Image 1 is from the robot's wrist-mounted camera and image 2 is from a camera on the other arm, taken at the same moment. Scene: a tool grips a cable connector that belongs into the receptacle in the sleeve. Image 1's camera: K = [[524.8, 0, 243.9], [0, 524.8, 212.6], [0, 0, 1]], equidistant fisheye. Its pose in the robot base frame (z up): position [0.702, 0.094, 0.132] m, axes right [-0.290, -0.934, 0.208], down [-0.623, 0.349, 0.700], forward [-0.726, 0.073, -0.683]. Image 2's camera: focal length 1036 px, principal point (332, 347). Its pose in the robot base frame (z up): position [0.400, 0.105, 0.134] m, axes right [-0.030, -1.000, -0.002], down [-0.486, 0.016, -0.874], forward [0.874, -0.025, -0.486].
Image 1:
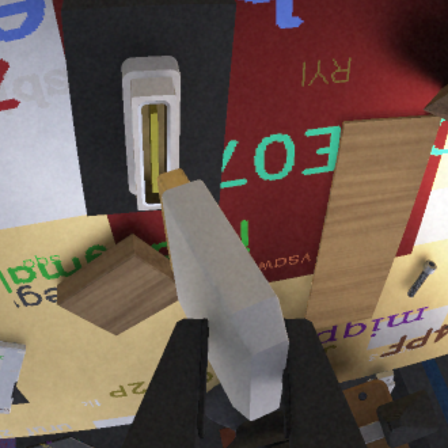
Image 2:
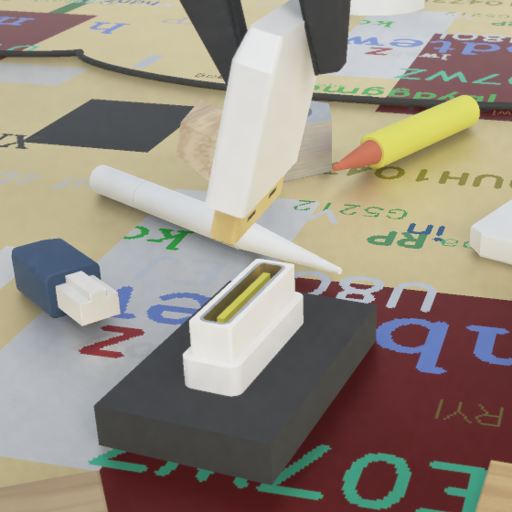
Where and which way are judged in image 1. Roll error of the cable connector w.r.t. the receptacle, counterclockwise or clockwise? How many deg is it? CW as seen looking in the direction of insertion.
Counterclockwise, 5 degrees

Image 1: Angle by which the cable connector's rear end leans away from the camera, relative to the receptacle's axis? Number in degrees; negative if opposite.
0

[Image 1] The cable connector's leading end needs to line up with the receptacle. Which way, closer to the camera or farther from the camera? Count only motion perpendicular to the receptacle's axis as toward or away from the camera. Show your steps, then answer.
Image 1: leading end at (175, 223), receptacle at (155, 157)
Image 2: leading end at (246, 213), receptacle at (244, 291)
Let g be the gap along the axis, d the offset away from image 1's camera, and s the offset to the right in image 1
s ≈ 2.6 mm
In image 1 it looks 15.6 mm out along the axis: 0.63 g + 0.78 d - 0.01 s = 15.6
In image 2 it looks 17.3 mm out along the axis: 0.9 g - 0.41 d - 0.15 s = 17.3
Solving: g = 21.0 mm, d = 3.0 mm
Answer: Closer

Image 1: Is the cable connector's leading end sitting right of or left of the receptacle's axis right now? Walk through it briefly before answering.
Leading end at (175, 223), receptacle at (155, 157)
Gap along the axis ≈ 21.1 mm
Pushed straight in, it lands at (166, 165)
Its miss has a component of 10.3 px right
Scale that way ≈ 3.88 px/mm
Offset = 10.3 / 3.88 = 2.7 mm
Answer: Right

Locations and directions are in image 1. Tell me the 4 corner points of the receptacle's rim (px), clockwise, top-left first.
(141, 104), (167, 103), (167, 202), (145, 204)

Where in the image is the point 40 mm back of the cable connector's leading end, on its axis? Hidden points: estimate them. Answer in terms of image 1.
(254, 364)

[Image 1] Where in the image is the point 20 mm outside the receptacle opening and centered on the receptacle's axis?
(162, 212)

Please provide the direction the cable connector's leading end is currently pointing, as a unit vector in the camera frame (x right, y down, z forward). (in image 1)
[-0.44, -0.65, 0.62]

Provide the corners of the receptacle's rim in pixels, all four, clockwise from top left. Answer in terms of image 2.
(201, 319), (261, 262), (283, 266), (225, 323)

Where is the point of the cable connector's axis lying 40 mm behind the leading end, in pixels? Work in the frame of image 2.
(284, 40)

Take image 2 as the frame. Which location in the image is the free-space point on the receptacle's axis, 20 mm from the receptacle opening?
(240, 212)

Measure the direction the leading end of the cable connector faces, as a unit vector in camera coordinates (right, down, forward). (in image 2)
[-0.23, 0.81, 0.53]

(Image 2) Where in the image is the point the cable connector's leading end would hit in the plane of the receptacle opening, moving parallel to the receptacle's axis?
(250, 298)
